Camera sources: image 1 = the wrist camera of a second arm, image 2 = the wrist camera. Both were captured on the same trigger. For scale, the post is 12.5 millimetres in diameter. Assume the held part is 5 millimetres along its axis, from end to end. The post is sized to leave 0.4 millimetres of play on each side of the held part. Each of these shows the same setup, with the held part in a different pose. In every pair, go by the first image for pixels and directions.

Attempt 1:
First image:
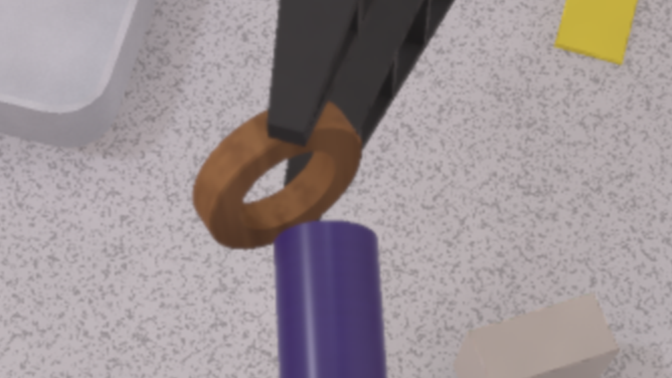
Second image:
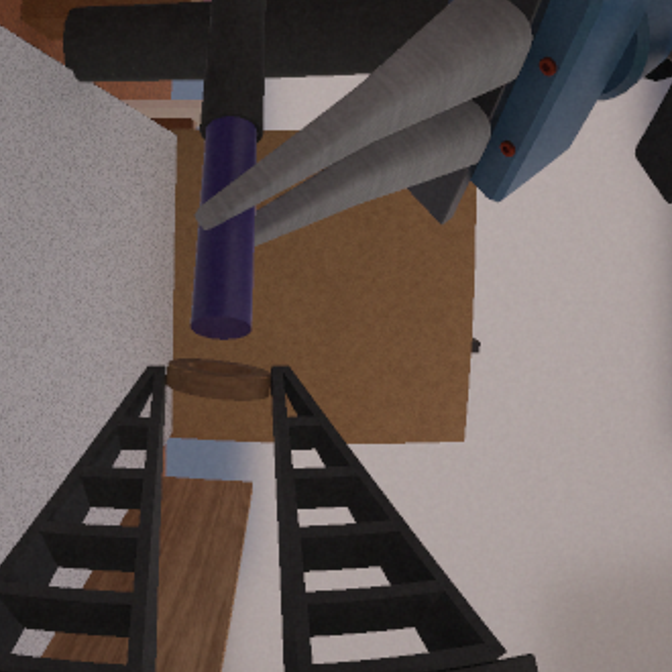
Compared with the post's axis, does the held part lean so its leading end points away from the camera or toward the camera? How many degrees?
toward, 5.2°
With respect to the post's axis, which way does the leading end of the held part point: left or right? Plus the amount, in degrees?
right, 27.7°
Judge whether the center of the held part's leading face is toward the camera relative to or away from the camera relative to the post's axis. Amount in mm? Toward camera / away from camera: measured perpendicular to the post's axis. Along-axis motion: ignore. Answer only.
toward, 0.1 mm
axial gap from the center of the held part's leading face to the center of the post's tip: 7.1 mm

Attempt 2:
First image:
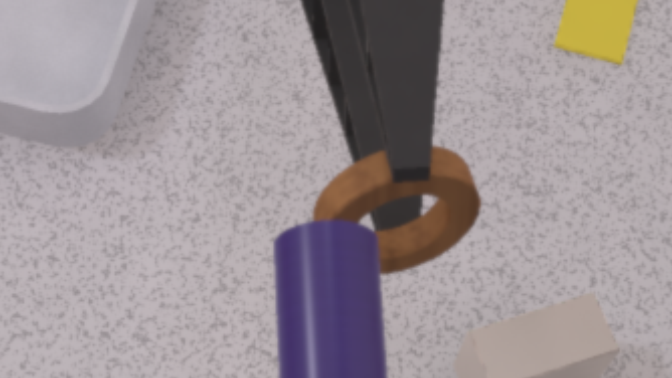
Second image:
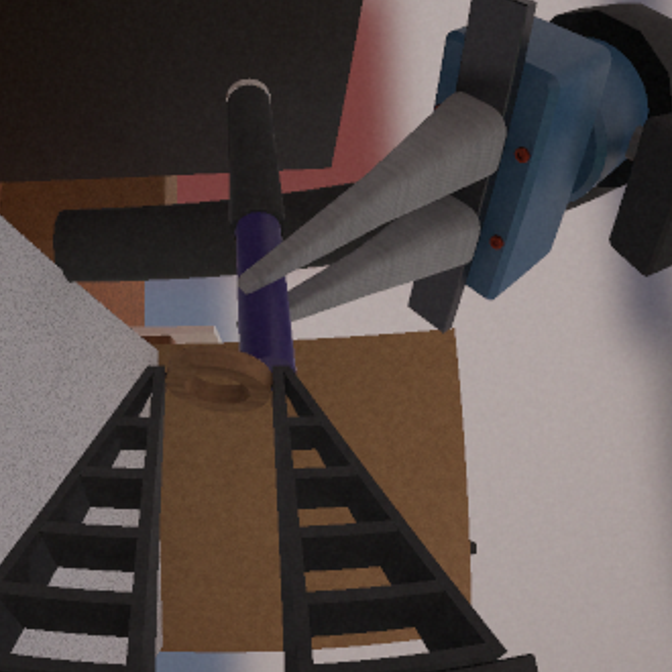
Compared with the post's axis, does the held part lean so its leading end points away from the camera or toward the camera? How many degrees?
toward, 8.4°
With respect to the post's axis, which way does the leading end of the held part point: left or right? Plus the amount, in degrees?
right, 11.9°
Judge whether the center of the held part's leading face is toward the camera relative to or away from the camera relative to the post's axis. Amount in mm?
away, 11.1 mm
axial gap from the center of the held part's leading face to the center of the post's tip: 6.7 mm

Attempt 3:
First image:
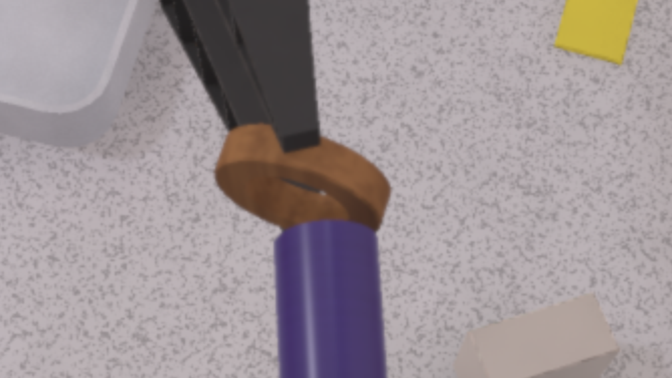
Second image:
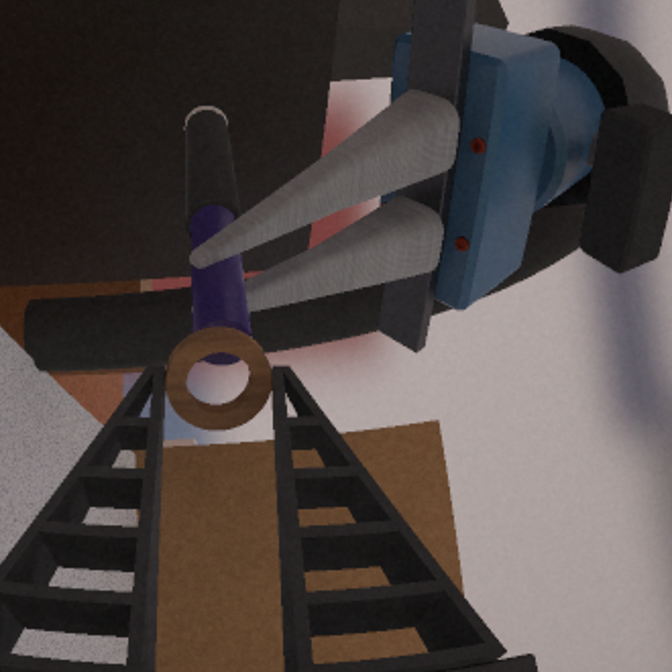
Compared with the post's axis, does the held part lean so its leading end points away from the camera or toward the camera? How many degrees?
away, 4.9°
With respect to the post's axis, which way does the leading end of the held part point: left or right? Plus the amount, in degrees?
left, 19.8°
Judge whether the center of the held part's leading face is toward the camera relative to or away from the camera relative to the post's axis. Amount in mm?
away, 1.5 mm
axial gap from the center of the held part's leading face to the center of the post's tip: 6.4 mm

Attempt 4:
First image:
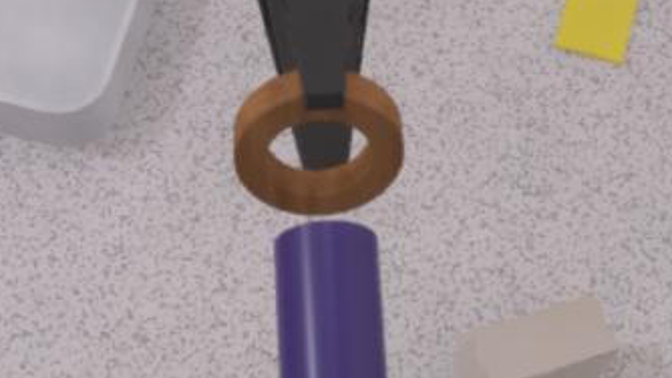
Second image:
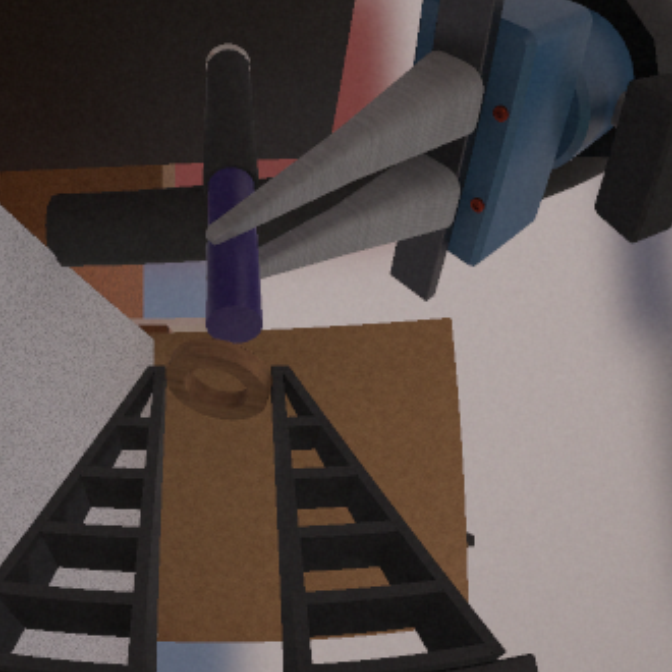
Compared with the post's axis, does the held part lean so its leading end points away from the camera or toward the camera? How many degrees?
toward, 15.2°
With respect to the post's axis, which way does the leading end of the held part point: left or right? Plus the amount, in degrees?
right, 0.4°
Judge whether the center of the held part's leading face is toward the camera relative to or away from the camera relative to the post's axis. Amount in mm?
away, 2.9 mm
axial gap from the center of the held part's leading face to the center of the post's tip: 12.9 mm

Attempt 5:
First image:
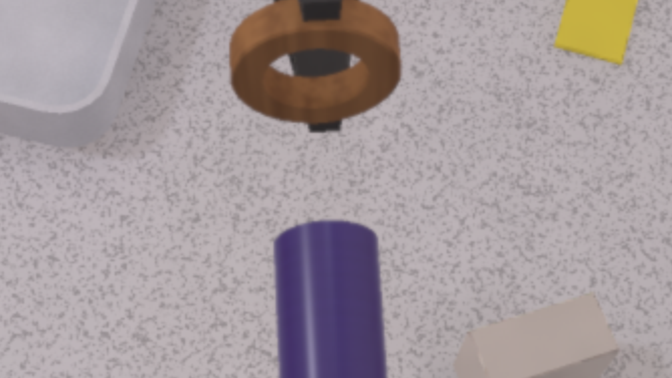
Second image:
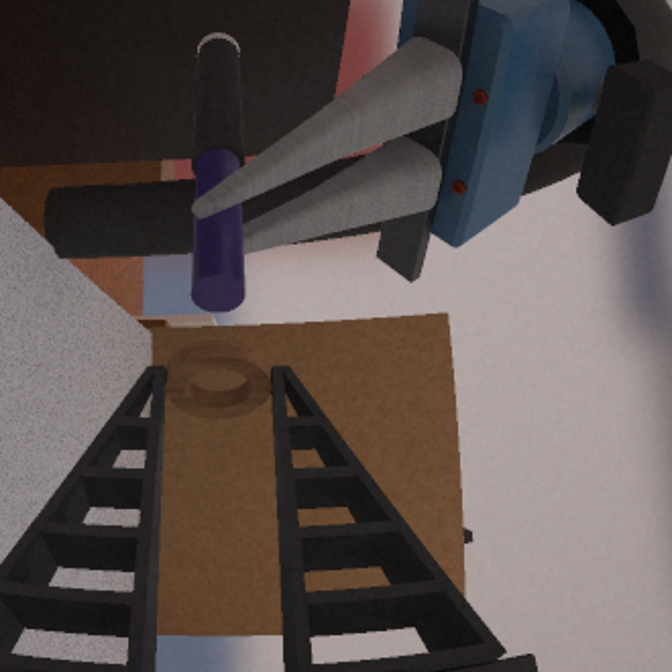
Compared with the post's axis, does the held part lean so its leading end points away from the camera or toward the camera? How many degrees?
away, 0.4°
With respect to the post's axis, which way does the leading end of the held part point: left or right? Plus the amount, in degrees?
0.0°
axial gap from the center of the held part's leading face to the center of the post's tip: 22.4 mm
